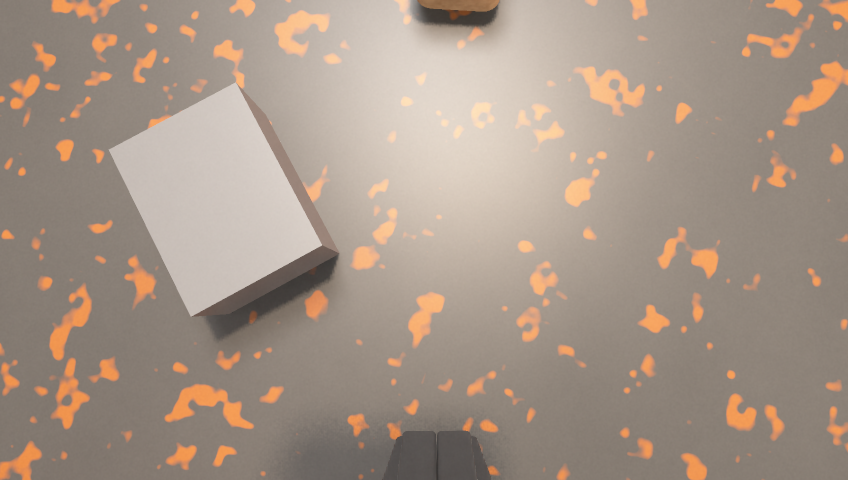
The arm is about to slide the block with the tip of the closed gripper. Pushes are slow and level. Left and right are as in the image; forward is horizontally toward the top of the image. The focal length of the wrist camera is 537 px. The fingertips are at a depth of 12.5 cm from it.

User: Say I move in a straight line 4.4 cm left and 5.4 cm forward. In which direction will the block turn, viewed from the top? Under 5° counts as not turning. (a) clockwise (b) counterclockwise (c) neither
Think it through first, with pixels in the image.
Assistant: The push goes from (436, 479) to (255, 246).
In the image, it goes mostly up.
The center of mass is at (232, 205). Projected to the push's height, it's at (226, 202).
The push's line passes through the center of mass.
Pushing up, through the center of mass, slides it with almost no turn.
Answer: c
